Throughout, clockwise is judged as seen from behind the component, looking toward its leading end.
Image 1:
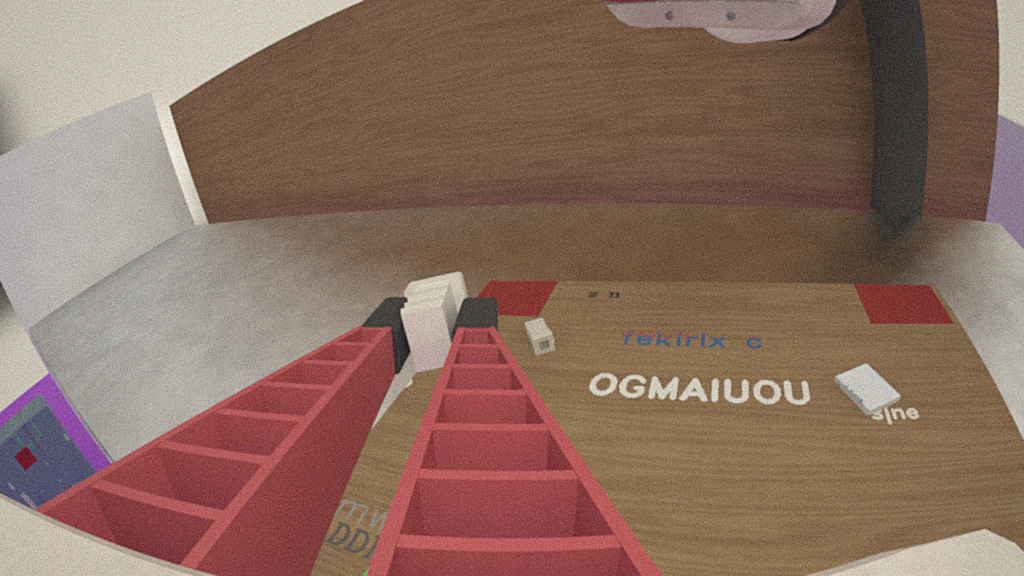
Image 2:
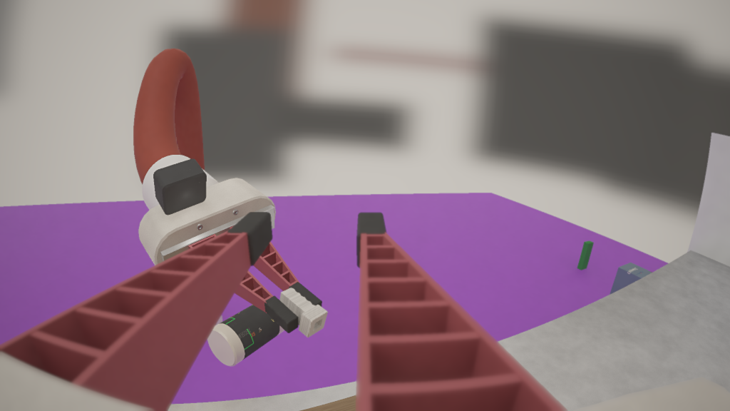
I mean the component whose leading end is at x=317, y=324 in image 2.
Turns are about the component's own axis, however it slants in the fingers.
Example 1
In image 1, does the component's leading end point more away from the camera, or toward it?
Away
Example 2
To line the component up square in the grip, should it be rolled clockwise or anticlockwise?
Clockwise
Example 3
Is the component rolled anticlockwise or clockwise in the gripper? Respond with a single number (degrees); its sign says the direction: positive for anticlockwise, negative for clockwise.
+12
